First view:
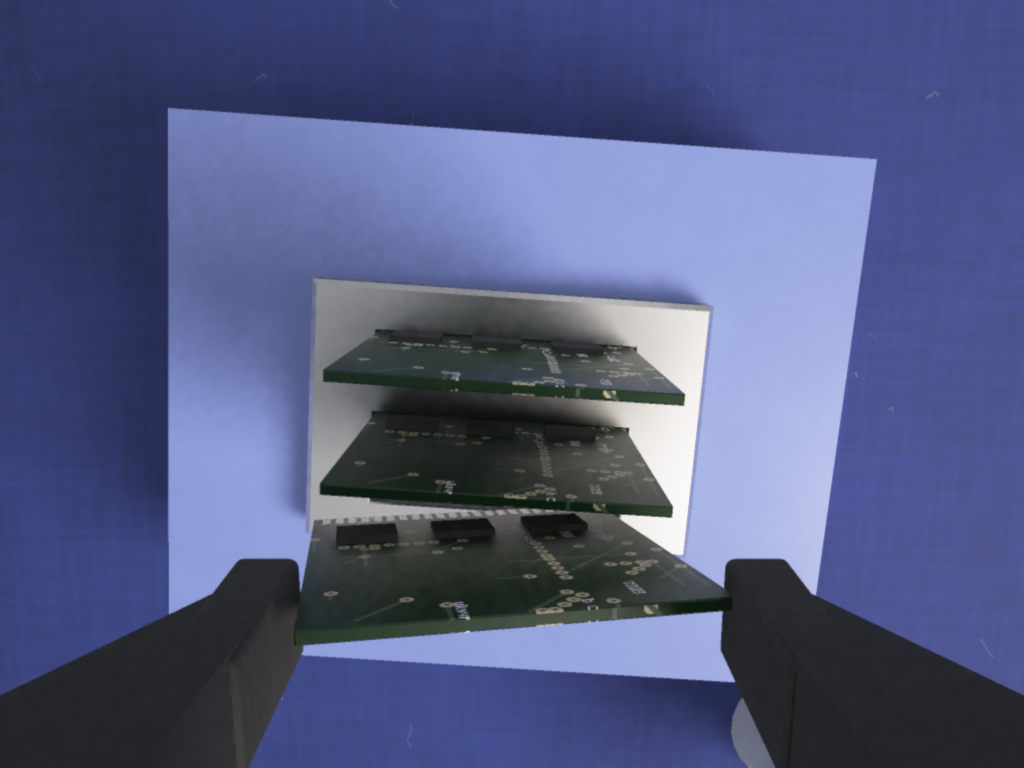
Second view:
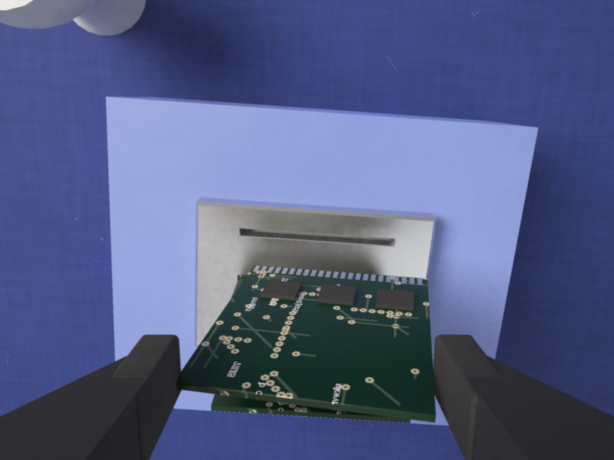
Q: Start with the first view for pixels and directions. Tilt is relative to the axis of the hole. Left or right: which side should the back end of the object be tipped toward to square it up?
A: Left
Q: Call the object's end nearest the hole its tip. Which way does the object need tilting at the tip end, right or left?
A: Right
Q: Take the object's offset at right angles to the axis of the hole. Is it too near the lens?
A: Yes
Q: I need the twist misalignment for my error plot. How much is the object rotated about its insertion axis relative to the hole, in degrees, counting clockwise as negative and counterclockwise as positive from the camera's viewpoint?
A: 4°
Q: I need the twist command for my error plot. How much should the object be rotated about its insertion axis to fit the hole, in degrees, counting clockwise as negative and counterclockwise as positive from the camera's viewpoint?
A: -4°
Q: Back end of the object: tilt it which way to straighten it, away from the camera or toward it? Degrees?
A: Away from the camera, 8°
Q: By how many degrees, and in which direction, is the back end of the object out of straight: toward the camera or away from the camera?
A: 8°, toward the camera
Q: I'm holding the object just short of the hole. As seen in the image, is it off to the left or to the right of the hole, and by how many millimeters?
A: To the left, 6 mm
